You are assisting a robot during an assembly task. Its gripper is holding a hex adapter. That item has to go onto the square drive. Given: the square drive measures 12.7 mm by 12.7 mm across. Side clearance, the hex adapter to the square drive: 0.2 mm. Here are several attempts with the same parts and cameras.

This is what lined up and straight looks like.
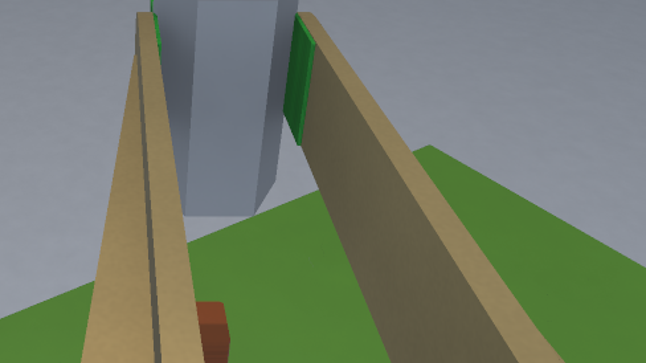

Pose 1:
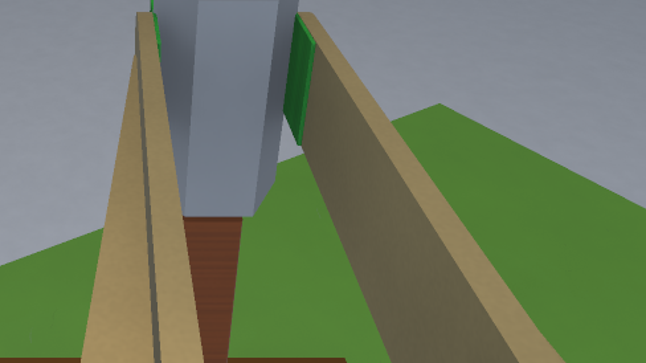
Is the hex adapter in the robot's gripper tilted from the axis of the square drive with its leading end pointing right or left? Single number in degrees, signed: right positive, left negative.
-0.2
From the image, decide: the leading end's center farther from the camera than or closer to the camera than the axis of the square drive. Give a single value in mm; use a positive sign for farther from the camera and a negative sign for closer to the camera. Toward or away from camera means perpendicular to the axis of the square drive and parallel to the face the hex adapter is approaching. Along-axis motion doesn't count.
0
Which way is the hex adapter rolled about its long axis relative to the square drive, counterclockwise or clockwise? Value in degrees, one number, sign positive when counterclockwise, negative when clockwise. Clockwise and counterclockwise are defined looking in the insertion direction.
0.0
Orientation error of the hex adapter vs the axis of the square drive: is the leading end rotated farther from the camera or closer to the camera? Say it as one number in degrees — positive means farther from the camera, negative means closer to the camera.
0.0
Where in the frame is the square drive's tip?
x=209, y=203
